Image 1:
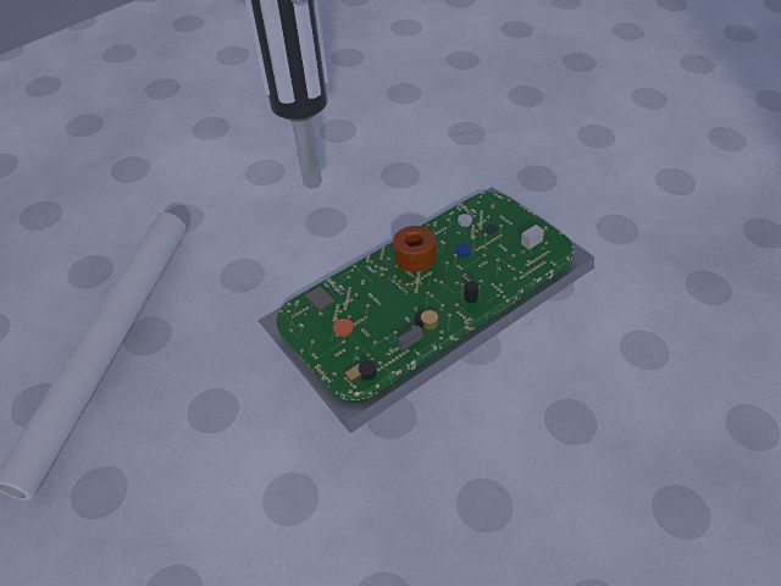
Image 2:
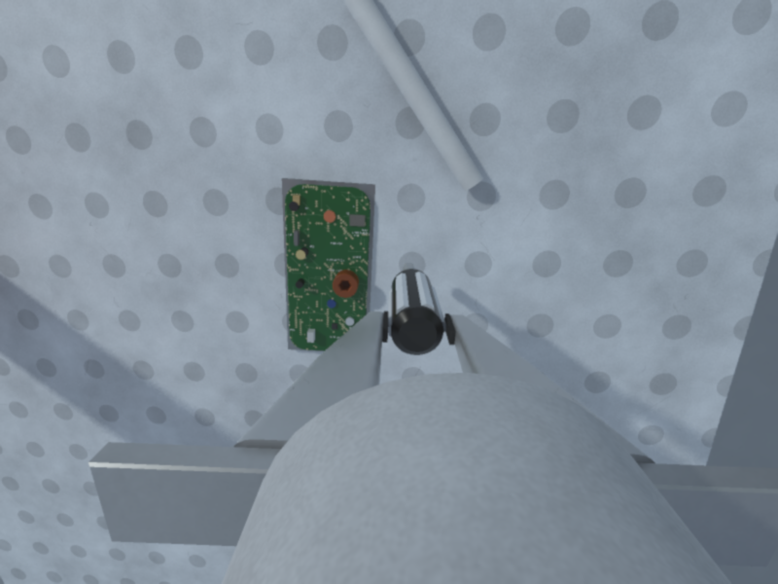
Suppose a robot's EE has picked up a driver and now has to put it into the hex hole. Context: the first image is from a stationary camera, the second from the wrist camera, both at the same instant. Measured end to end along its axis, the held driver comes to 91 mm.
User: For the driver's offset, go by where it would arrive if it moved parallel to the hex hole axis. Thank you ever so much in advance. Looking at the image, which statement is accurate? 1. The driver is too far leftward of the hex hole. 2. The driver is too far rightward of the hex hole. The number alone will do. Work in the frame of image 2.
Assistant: 2

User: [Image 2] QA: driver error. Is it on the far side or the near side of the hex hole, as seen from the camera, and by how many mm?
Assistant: Near side, 22.5 mm

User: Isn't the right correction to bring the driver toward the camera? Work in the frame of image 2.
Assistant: No
